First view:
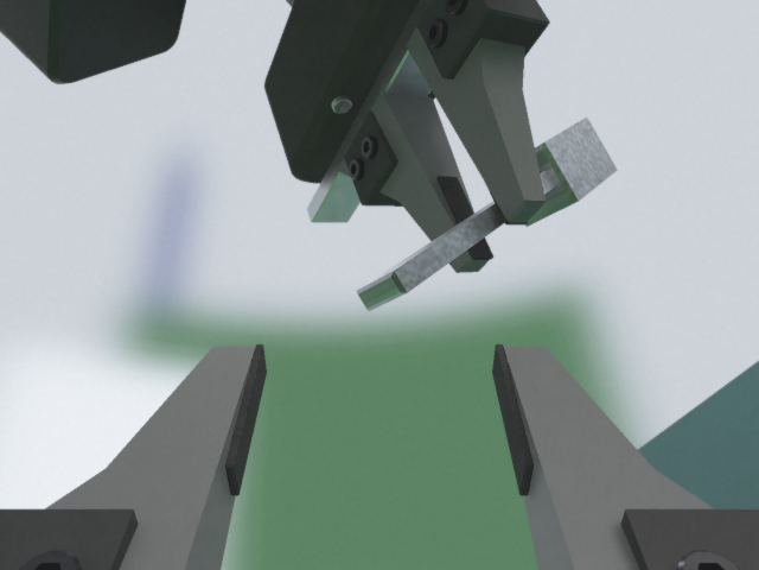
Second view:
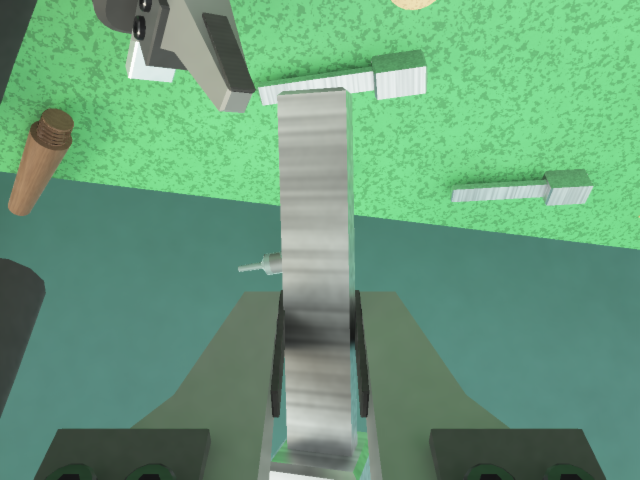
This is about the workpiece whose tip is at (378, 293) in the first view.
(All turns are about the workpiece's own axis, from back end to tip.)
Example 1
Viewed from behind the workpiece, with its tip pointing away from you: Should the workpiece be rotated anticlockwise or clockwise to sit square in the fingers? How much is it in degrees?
clockwise, 16°
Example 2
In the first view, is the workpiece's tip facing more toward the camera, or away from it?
toward
